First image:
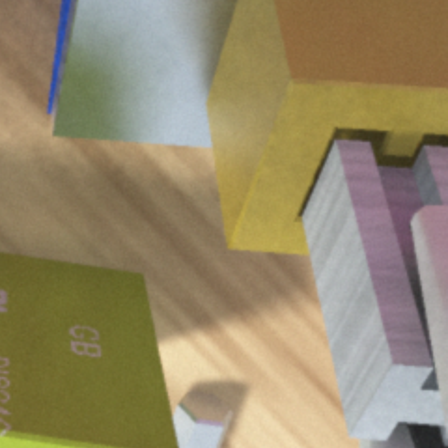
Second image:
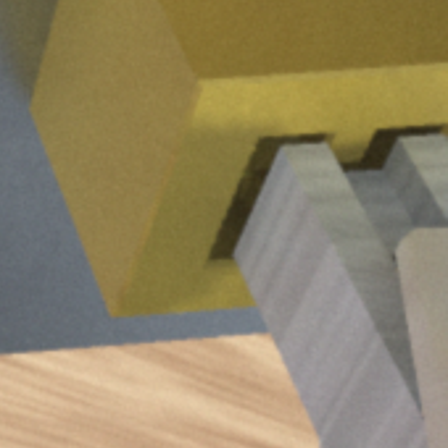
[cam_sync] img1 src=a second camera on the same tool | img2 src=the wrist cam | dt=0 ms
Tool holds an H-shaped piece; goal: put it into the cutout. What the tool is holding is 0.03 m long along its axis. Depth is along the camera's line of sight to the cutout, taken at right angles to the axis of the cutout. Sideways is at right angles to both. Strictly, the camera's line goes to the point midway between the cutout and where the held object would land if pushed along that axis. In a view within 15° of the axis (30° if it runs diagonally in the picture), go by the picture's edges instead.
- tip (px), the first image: [377, 184]
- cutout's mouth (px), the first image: [384, 181]
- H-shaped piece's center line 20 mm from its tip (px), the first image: [415, 323]
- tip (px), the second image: [335, 196]
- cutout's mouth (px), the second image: [323, 198]
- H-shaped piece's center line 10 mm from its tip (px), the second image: [385, 290]
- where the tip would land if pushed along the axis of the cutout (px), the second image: [334, 195]
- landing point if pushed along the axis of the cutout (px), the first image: [376, 183]
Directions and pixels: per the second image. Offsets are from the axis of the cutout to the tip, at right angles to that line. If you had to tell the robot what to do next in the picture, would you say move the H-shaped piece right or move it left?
I'd say move it left.
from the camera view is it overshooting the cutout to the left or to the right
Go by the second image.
to the right
